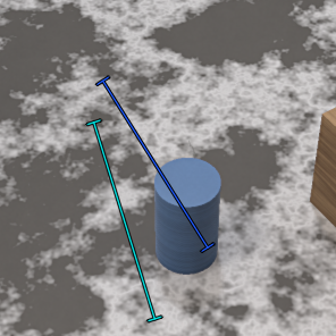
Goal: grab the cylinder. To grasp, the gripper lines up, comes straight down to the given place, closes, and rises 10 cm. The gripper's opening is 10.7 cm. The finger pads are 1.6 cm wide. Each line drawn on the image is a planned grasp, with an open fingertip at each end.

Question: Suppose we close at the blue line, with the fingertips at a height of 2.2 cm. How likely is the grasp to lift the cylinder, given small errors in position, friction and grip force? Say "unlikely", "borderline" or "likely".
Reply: likely
